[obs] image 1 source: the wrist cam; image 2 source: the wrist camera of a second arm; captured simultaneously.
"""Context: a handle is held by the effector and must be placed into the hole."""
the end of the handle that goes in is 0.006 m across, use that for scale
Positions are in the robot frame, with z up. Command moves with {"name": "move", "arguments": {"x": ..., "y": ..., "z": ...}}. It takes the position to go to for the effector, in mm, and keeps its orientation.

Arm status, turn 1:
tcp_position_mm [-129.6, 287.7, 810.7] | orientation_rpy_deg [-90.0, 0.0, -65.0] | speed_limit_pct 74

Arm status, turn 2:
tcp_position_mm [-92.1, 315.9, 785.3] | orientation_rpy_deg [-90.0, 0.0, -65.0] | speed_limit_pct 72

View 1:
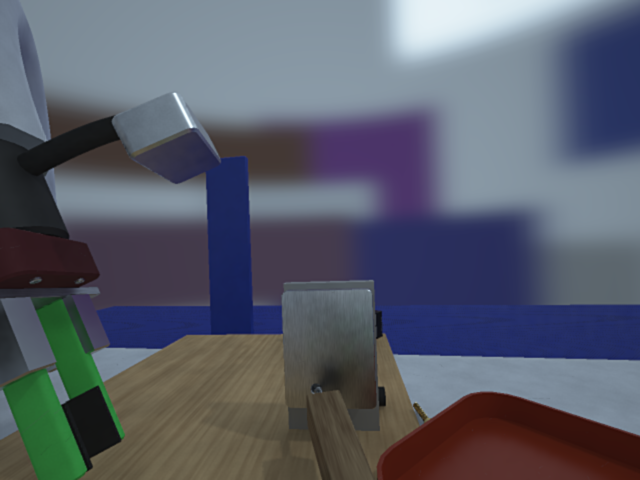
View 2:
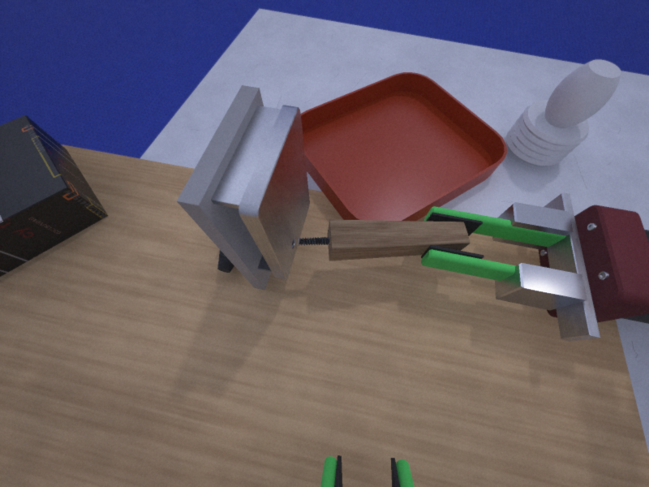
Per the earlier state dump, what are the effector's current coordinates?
[-92.1, 315.9, 785.3]
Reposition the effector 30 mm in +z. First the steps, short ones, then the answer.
Now at [-92.1, 315.9, 785.3]
Move by [0.0, 0.0, 30.0]
x: -92.1 + 0.0 = -92.1
y: 315.9 + 0.0 = 315.9
z: 785.3 + 30.0 = 815.3
So: {"name": "move", "arguments": {"x": -92.1, "y": 315.9, "z": 815.3}}
